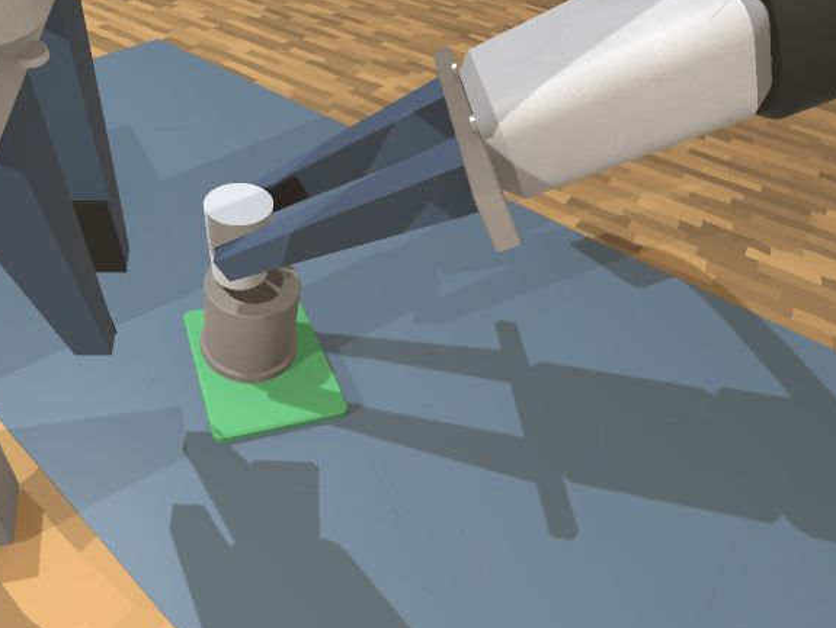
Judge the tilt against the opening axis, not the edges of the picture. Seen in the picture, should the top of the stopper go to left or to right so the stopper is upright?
right

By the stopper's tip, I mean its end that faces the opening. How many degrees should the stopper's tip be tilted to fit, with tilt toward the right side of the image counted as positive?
-3°

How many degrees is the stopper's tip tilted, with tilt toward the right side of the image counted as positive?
3°

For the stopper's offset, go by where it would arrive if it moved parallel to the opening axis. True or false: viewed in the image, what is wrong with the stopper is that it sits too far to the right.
False

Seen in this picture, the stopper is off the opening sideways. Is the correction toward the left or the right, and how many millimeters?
Toward the right, 5.2 mm

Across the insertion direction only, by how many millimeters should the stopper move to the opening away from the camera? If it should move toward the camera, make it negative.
-2.7 mm

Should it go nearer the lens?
Yes

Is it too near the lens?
No
